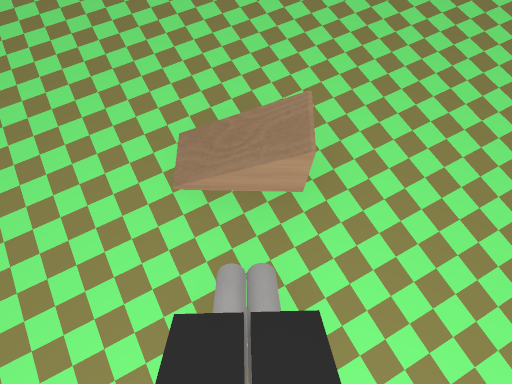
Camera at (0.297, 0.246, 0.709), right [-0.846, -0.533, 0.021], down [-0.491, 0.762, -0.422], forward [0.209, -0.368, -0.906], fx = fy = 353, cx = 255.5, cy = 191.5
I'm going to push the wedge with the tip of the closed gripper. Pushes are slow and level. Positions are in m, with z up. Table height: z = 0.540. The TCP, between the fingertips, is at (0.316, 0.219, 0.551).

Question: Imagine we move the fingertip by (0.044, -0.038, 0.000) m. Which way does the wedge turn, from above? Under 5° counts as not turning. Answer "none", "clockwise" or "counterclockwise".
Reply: clockwise

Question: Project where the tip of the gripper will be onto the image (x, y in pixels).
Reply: (214, 165)

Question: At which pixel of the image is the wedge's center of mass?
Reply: (257, 150)

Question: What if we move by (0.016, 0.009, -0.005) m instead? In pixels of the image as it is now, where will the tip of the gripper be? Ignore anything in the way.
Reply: (206, 275)
